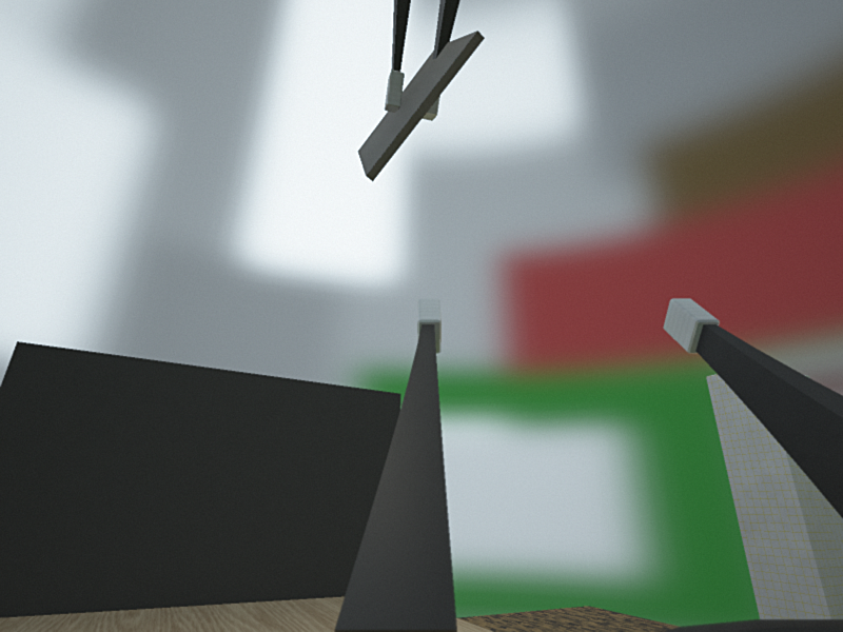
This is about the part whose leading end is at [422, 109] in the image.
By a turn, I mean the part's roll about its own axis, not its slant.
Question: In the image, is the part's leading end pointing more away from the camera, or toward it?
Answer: Toward
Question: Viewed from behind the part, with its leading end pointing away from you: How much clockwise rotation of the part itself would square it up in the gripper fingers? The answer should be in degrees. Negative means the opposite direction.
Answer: 29
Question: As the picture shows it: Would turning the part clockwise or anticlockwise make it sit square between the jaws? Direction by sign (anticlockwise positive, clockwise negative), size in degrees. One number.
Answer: 29
